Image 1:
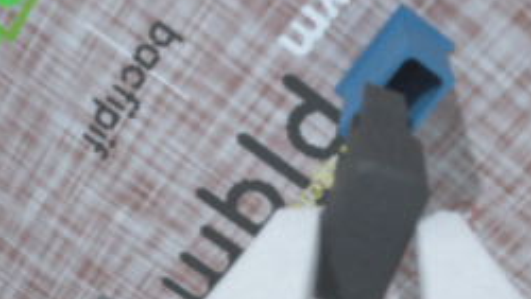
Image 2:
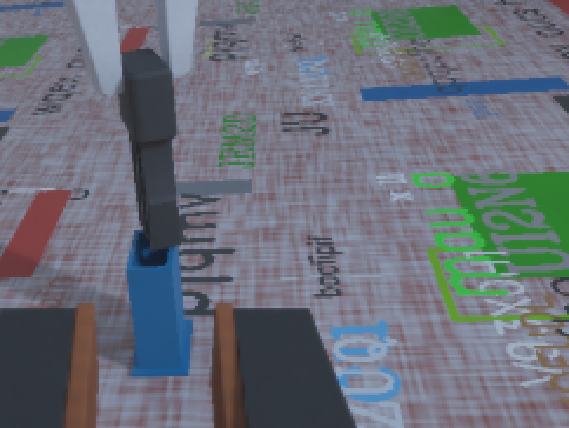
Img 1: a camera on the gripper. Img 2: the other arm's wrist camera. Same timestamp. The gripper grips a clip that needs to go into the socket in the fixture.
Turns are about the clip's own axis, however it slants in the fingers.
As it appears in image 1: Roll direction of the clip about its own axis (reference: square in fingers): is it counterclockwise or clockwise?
Clockwise
